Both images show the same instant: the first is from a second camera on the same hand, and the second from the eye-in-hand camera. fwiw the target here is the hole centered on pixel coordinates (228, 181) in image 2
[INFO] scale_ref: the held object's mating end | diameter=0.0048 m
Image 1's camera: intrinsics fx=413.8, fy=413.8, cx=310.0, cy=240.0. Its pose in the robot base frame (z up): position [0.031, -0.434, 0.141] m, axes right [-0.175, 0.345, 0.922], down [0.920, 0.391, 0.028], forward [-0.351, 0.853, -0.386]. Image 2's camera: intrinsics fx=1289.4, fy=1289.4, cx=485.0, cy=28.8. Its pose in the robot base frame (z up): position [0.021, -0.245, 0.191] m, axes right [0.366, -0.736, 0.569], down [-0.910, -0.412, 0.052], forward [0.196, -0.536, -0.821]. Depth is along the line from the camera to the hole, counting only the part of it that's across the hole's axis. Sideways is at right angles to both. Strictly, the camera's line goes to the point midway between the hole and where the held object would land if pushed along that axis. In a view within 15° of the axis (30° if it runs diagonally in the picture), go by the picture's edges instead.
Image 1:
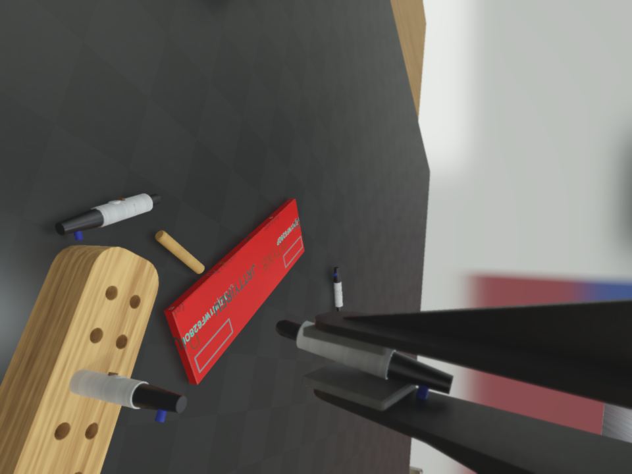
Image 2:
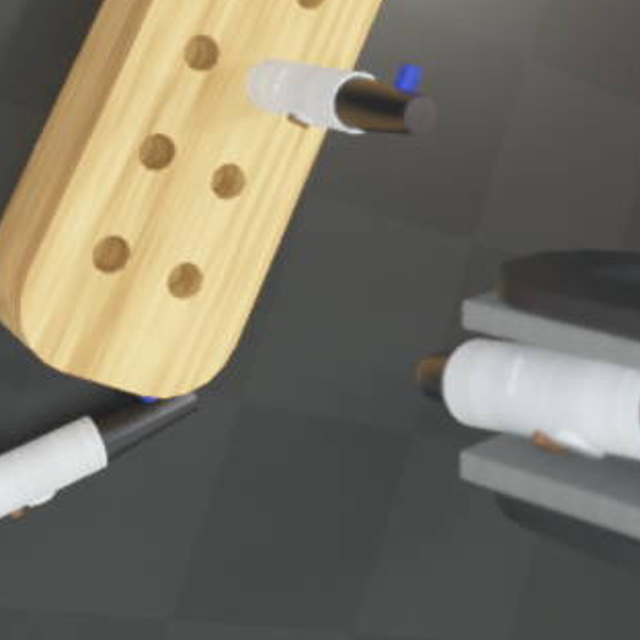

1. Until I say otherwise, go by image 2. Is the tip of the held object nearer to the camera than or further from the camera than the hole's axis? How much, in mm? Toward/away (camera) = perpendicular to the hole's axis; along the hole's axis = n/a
Nearer, 2.4 mm
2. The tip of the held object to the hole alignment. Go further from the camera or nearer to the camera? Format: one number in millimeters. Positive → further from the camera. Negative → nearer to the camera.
+2.4
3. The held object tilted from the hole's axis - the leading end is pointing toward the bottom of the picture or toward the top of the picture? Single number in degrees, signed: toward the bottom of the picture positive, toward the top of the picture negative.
+10
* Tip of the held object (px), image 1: [278, 325]
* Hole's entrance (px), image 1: [96, 335]
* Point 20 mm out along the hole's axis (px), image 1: [141, 342]
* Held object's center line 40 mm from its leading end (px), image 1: [412, 371]
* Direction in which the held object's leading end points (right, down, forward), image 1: [-0.89, -0.21, 0.40]
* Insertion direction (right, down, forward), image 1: [-0.92, -0.03, 0.39]
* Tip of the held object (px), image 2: [429, 375]
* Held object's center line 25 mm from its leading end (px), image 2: [595, 399]
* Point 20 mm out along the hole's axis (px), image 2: [291, 204]
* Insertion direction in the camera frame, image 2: [-0.57, -0.05, 0.82]
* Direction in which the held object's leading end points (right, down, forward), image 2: [-0.59, 0.13, 0.80]
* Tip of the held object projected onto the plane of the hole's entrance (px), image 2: [180, 248]
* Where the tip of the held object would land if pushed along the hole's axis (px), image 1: [113, 306]
